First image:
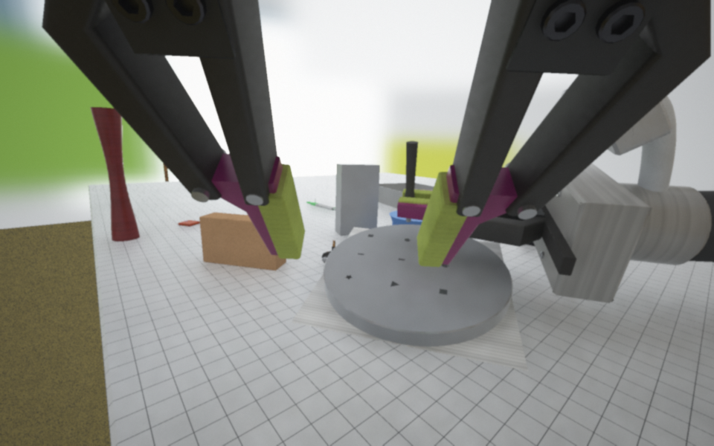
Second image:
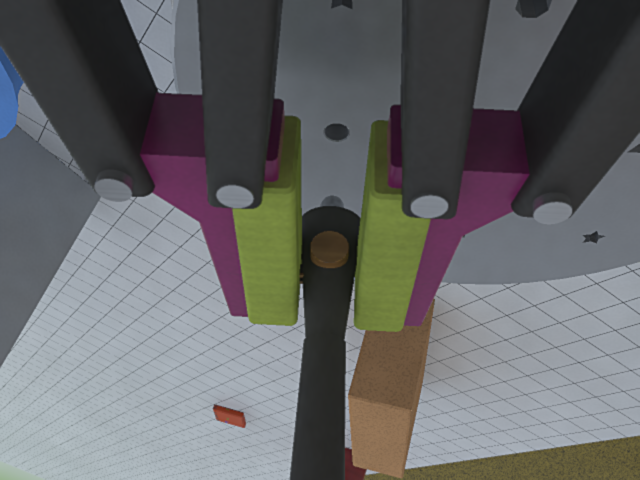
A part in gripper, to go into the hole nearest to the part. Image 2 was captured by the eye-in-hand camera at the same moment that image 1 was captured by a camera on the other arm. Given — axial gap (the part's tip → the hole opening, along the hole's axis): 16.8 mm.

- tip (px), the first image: (408, 221)
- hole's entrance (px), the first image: (407, 239)
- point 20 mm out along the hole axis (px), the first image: (408, 217)
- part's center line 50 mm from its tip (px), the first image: (411, 158)
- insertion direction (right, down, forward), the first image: [0.03, 0.90, 0.44]
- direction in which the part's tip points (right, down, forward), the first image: [0.03, 0.90, 0.44]
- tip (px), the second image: (332, 201)
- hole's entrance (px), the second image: (336, 132)
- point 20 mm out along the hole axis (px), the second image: (332, 215)
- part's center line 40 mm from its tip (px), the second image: (320, 415)
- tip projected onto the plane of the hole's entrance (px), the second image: (336, 132)
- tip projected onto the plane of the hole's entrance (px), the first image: (407, 239)

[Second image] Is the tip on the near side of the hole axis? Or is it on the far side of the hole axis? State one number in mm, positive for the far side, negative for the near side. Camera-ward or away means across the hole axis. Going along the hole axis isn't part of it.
0.0
